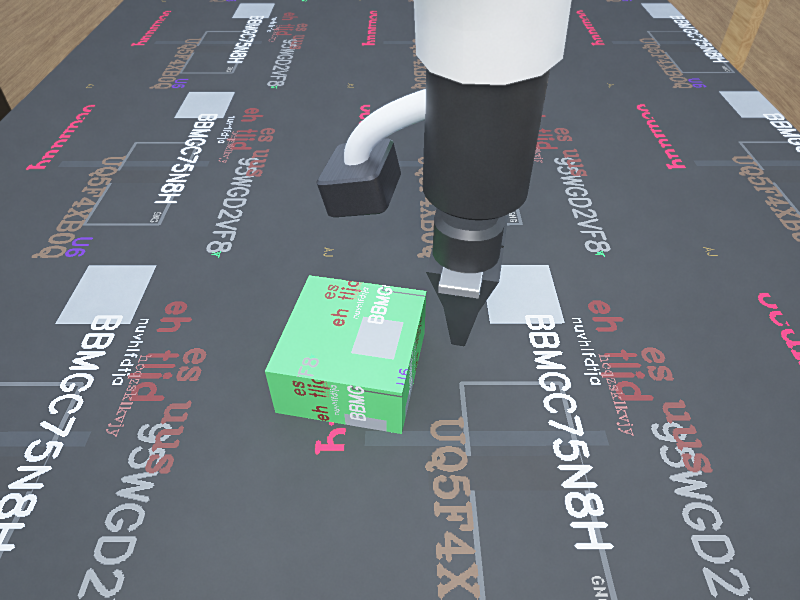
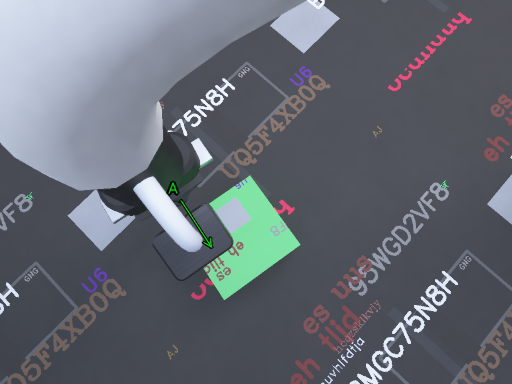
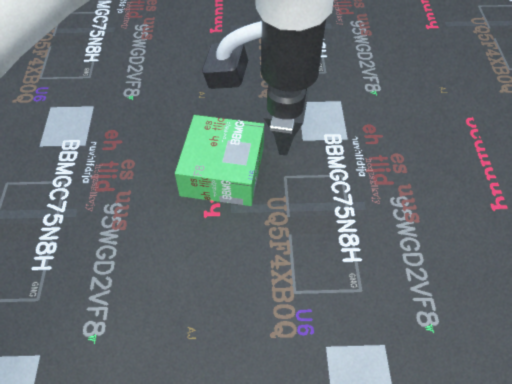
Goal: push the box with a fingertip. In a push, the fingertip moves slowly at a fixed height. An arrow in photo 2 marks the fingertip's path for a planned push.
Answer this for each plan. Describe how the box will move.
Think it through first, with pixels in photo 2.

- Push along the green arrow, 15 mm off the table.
Center of mass: (238, 237)
Path: (181, 200) to (211, 246)
Looking along the push, its line passes 29 mm right of the center of mass.
Pushing on the right turns it counterclockwise.
Answer: It slides, and turns counterclockwise by about 20° (seen from above).
